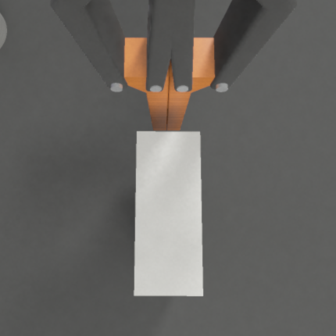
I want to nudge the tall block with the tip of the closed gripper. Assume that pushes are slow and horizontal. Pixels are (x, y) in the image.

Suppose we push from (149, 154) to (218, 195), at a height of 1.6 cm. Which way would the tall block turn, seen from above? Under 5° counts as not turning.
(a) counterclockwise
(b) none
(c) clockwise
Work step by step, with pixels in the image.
In the image, it goes mostly right.
The center of mass is at (166, 218). Projected to the push's height, it's at (165, 222).
The push's line passes above the center of mass.
Pushing right, above the center of mass, turns it clockwise.
Answer: c
